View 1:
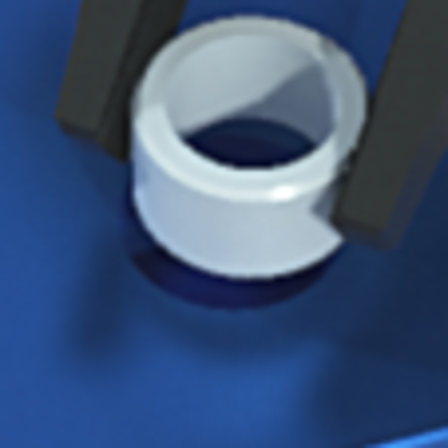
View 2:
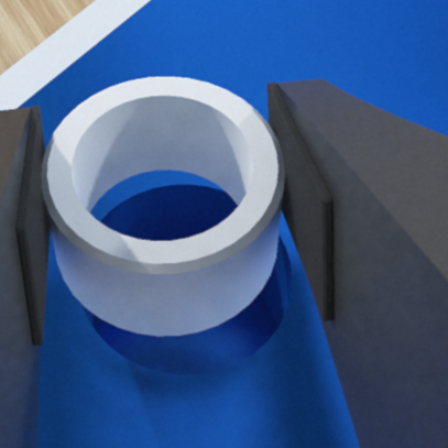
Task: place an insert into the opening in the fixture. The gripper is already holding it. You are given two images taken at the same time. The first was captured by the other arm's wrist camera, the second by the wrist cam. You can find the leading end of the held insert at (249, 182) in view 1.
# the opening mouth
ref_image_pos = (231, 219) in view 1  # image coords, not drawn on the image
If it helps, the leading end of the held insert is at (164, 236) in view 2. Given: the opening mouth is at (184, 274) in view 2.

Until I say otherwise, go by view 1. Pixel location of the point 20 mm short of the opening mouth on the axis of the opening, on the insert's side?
(238, 116)
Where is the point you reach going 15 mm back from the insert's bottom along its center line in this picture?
(252, 106)
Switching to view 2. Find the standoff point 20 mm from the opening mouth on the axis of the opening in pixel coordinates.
(182, 198)
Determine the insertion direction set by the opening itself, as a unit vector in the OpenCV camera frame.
[0.10, 0.55, 0.83]
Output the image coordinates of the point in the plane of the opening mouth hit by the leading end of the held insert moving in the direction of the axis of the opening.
(166, 269)
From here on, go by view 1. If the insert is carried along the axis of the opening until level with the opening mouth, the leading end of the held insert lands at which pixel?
(245, 230)
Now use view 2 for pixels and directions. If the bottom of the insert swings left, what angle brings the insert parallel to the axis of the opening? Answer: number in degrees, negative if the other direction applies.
0
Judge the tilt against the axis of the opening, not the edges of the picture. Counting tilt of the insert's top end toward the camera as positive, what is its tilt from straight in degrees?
-3°
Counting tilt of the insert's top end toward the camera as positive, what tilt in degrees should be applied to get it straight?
3°
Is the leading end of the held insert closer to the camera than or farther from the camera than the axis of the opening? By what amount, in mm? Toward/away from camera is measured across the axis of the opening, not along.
farther, 0.7 mm
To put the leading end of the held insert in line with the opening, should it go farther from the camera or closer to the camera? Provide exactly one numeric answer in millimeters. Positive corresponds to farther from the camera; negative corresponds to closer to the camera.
-0.7
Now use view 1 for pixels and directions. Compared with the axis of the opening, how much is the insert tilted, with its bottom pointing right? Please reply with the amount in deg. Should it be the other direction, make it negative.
1
